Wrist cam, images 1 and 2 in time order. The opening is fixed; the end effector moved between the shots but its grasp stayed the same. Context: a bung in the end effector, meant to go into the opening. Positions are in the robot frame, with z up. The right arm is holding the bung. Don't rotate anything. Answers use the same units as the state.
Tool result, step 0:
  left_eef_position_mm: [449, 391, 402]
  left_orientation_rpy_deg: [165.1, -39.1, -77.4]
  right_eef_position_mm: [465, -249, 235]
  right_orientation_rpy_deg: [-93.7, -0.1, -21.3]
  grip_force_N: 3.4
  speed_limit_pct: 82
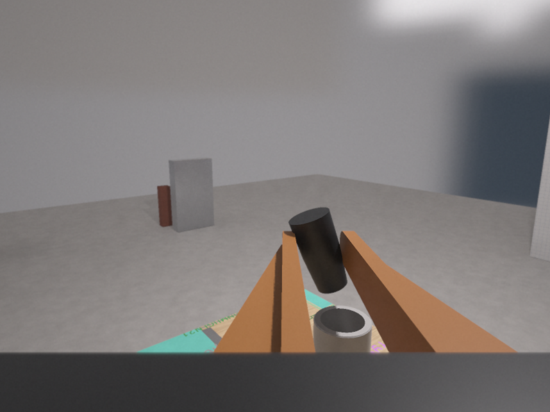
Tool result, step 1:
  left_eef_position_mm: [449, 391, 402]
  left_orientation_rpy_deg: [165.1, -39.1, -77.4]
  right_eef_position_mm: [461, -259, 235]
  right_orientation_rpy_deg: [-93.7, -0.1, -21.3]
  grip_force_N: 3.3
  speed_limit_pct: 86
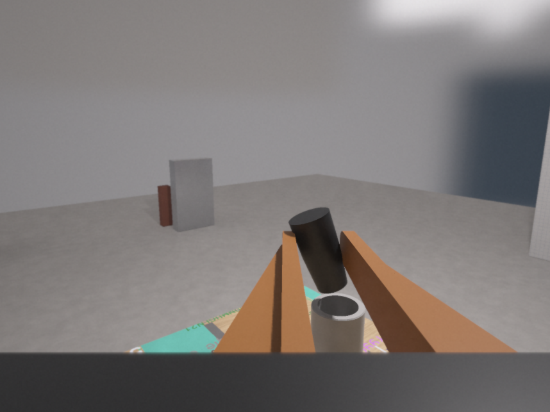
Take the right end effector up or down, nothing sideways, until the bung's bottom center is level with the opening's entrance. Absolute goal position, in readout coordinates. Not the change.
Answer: [461, -259, 228]
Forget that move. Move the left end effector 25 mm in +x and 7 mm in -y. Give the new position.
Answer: [474, 384, 402]
